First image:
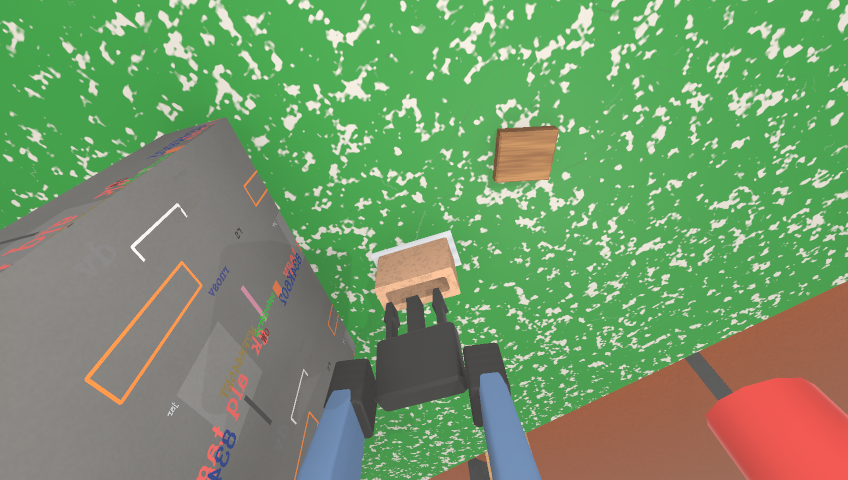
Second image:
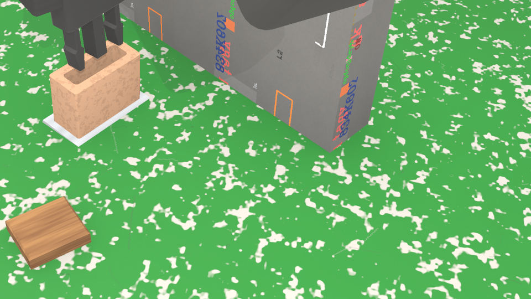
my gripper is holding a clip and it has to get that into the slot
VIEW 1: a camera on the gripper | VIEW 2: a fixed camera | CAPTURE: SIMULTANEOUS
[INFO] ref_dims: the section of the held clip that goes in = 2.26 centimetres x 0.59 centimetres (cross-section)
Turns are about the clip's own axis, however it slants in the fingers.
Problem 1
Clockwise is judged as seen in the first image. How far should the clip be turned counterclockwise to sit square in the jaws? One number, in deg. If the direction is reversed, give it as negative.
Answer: -11
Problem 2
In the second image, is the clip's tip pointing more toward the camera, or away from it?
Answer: Away
